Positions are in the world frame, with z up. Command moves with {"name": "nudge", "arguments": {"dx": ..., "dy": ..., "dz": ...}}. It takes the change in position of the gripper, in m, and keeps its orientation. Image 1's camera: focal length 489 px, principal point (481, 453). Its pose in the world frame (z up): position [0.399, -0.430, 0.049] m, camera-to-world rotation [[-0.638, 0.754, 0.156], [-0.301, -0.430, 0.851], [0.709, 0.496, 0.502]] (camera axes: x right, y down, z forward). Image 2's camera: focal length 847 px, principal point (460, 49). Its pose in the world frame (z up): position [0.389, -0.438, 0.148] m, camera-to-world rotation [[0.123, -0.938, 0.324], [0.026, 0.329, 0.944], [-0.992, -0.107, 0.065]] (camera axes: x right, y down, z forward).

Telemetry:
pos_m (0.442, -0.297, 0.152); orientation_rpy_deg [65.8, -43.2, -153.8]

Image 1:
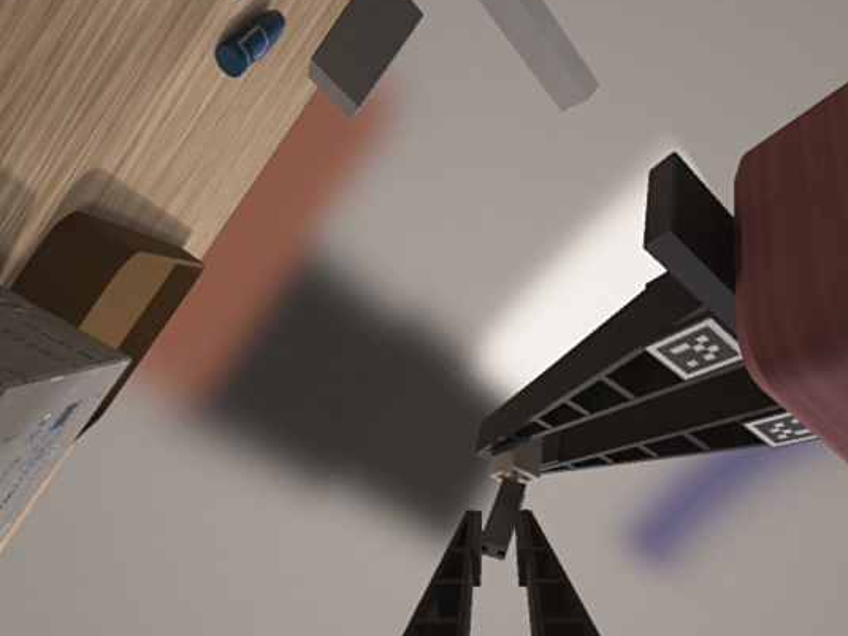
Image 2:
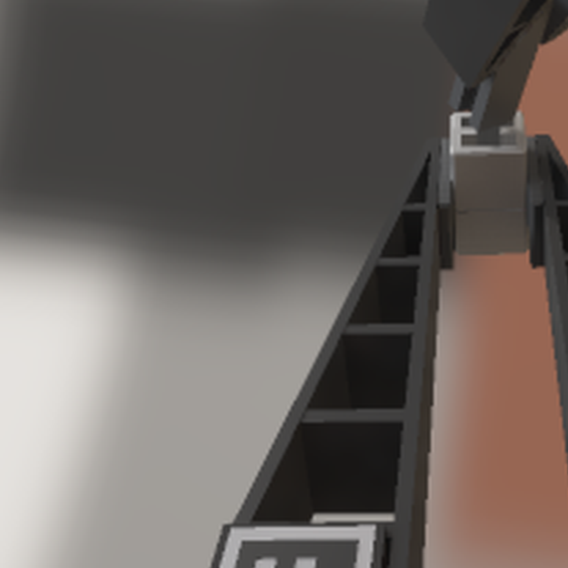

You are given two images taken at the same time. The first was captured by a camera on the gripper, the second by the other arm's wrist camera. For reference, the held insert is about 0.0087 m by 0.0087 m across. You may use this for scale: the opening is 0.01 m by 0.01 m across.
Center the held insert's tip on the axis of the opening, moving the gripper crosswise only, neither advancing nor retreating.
{"name": "nudge", "arguments": {"dx": -0.001, "dy": -0.001, "dz": -0.001}}
